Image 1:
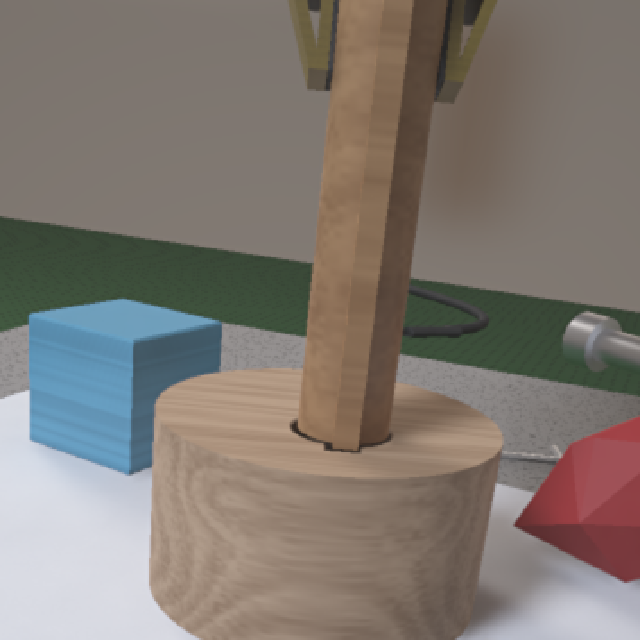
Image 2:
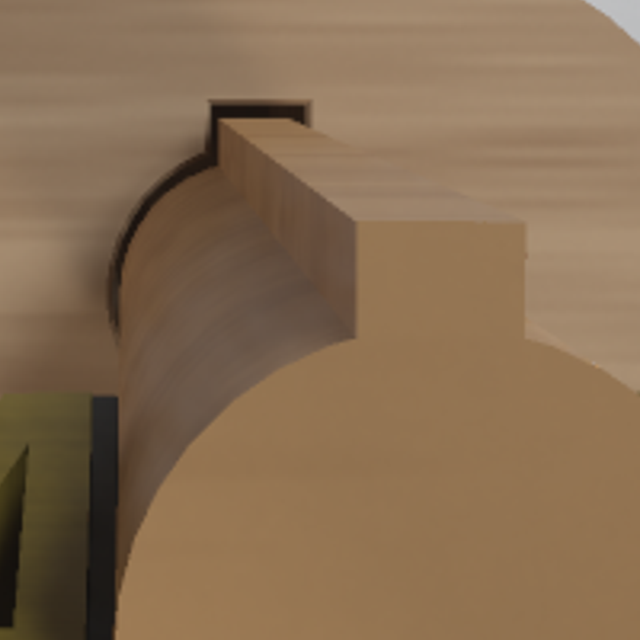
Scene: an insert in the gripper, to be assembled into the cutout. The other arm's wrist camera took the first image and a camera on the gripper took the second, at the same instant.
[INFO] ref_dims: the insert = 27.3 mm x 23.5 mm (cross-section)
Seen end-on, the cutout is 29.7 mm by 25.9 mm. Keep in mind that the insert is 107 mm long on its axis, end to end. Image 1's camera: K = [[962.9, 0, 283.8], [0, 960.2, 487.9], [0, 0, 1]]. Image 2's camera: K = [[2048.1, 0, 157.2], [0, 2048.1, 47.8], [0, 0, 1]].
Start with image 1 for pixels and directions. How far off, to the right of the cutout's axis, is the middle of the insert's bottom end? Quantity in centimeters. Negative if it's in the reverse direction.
0.05
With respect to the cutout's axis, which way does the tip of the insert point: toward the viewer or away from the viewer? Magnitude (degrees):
0 deg
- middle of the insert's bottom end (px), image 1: (343, 429)
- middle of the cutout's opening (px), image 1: (341, 429)
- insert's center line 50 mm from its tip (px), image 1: (366, 230)
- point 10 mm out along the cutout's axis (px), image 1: (345, 392)
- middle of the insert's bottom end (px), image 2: (252, 293)
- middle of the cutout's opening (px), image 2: (258, 293)
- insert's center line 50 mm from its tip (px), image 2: (301, 387)
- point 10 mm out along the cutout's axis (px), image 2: (266, 307)
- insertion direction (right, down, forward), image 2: [-0.02, 0.00, 1.00]
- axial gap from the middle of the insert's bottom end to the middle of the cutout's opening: 0.02 cm
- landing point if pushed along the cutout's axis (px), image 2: (252, 293)
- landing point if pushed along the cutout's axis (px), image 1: (342, 429)
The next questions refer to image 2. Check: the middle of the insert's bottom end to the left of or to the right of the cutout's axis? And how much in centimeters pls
left, 0.05 cm
